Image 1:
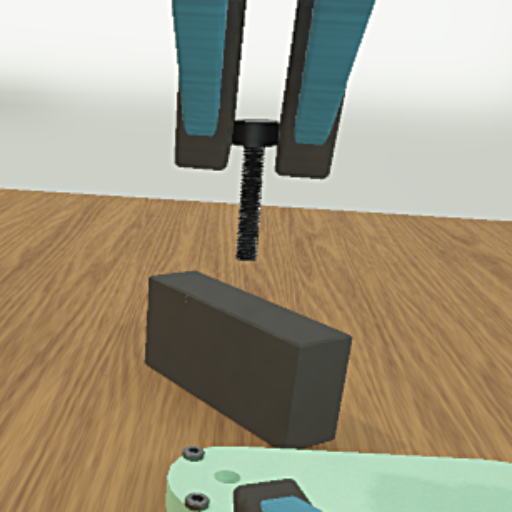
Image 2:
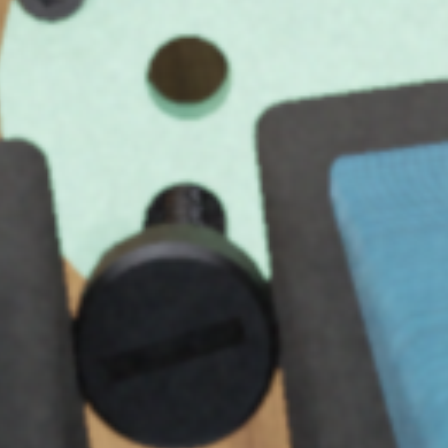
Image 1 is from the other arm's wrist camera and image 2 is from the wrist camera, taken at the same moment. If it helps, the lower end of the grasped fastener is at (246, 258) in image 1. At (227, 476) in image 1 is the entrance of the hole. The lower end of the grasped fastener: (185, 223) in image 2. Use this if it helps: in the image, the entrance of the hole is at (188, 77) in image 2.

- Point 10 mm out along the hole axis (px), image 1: (232, 432)
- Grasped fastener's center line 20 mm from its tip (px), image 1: (254, 138)
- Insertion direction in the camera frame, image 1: [-0.04, 0.90, 0.43]
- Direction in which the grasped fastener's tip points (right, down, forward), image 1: [-0.01, 0.91, 0.42]
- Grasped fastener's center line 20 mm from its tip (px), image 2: (176, 331)
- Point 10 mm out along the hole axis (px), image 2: (191, 101)
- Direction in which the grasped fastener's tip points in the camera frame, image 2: [0.00, -0.03, 1.00]
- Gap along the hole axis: 44 mm
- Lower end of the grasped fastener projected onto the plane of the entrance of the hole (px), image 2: (174, 83)
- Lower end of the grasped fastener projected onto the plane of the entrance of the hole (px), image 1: (222, 476)
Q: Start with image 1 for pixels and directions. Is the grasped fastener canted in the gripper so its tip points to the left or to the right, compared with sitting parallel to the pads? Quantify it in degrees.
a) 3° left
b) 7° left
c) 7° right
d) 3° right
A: d
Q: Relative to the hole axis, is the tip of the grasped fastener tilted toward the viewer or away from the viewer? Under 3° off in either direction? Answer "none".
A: none
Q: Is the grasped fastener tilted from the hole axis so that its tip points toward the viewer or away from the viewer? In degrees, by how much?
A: 0°
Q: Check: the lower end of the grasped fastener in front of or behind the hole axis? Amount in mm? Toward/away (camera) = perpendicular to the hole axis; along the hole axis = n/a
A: 0 mm
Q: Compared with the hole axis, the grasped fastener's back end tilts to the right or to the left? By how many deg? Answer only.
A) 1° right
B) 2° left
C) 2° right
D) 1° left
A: B
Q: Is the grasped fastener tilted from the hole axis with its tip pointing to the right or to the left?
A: Right
